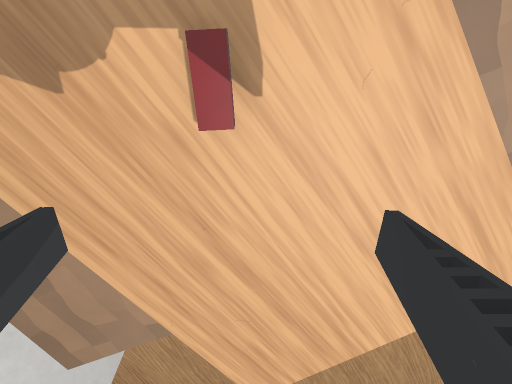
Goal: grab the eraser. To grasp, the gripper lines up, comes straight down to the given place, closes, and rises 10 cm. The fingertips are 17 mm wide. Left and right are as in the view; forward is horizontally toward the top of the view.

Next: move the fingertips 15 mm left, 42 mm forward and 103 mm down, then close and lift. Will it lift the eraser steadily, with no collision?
Yes.

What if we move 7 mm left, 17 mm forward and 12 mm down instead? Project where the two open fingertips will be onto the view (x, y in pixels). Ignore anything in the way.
(45, 166) and (354, 170)

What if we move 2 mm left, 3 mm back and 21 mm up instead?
(11, 286) and (398, 288)
